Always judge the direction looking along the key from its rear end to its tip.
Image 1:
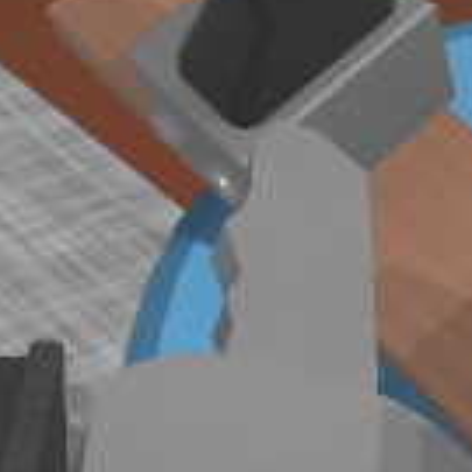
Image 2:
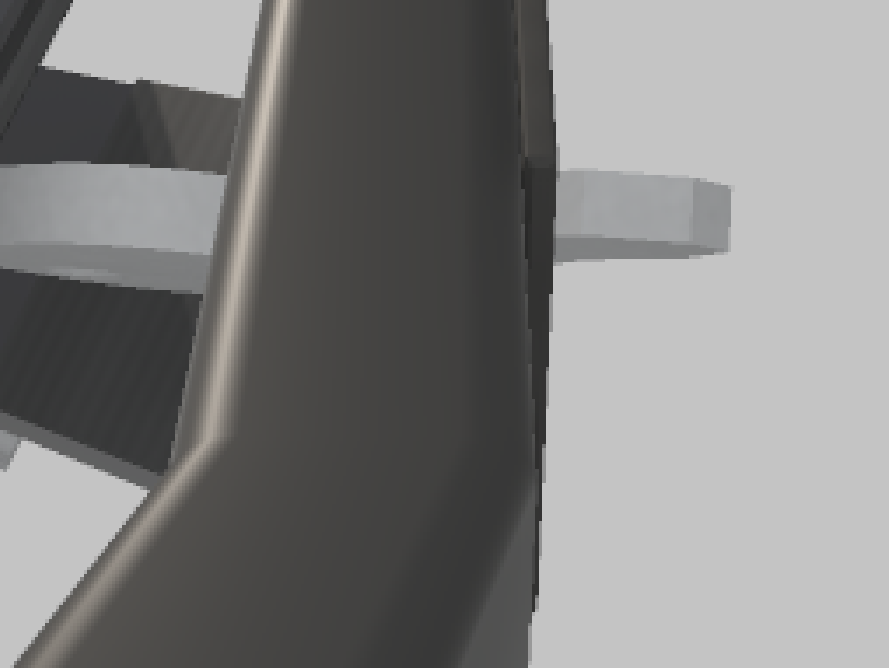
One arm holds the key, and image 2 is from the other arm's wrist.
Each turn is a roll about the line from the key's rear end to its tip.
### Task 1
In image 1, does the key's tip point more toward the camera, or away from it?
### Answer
away
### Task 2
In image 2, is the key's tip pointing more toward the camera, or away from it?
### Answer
toward
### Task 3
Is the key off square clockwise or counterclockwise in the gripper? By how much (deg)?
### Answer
16.8 degrees clockwise
